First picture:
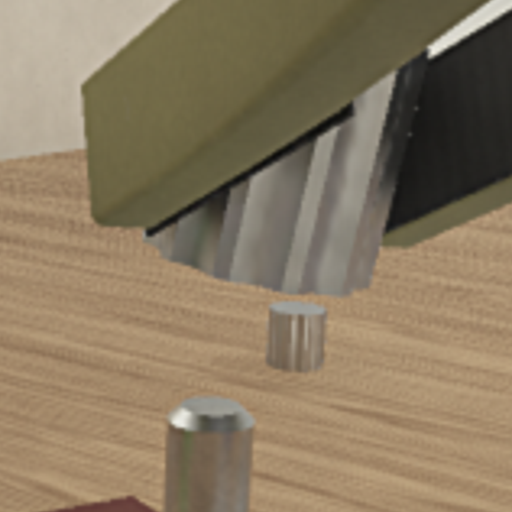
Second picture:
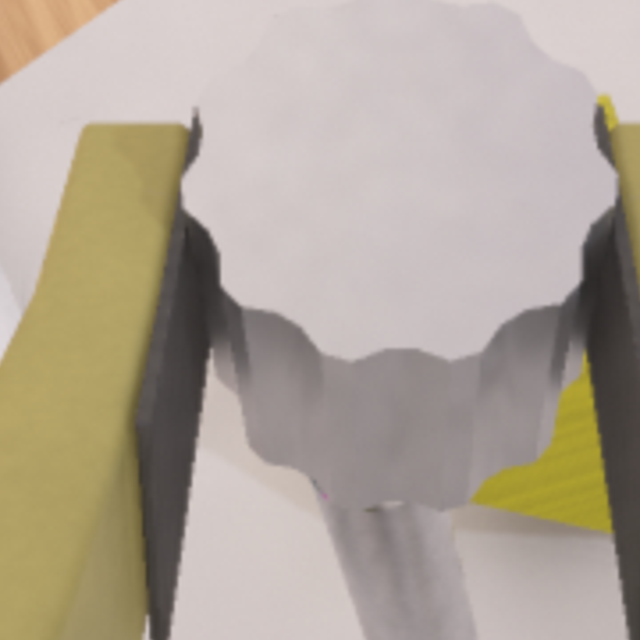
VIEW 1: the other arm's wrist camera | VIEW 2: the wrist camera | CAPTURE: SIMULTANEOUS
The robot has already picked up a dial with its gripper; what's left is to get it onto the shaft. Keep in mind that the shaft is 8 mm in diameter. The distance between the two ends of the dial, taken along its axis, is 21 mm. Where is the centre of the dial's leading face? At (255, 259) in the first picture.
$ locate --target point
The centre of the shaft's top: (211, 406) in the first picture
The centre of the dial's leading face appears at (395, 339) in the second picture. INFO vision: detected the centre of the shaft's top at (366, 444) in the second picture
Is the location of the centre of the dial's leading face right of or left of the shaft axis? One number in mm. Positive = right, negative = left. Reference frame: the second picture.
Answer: 3.2
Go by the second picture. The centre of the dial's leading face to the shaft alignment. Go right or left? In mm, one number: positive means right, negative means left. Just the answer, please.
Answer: -3.2
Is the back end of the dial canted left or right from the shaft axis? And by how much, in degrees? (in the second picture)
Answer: Right, 5 deg
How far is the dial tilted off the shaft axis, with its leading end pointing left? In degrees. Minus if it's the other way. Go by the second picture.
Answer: 5
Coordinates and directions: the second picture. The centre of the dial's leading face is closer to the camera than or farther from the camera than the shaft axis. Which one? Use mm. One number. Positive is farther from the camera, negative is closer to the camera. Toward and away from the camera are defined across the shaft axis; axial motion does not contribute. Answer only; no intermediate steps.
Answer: -1.3
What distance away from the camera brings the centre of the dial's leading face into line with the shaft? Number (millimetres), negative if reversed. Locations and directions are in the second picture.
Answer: 1.3
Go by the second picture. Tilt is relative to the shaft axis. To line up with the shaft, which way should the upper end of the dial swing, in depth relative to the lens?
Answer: Away from the lens
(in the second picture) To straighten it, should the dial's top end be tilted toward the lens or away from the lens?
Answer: Away from the lens, 8 degrees.
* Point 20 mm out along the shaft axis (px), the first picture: (223, 185)
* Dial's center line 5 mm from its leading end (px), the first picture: (268, 204)
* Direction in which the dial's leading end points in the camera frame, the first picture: [-0.19, 0.92, 0.34]
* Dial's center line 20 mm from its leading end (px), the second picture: (396, 170)
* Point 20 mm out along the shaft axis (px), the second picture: (318, 274)
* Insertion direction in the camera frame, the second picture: [0.20, 0.57, 0.80]
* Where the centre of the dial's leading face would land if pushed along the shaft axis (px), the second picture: (422, 449)
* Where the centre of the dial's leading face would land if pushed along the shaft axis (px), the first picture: (246, 403)
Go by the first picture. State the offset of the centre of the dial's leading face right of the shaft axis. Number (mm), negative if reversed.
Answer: 3.2
